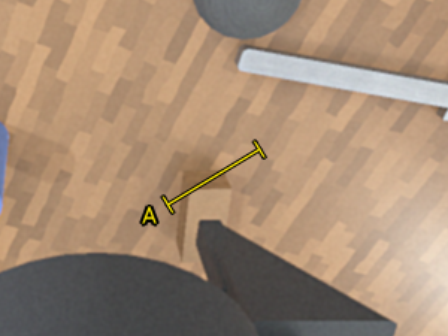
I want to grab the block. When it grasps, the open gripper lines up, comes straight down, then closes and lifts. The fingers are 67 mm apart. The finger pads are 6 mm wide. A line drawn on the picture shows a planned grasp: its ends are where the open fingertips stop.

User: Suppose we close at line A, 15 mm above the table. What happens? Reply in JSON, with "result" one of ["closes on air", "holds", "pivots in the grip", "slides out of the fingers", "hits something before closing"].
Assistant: {"result": "slides out of the fingers"}
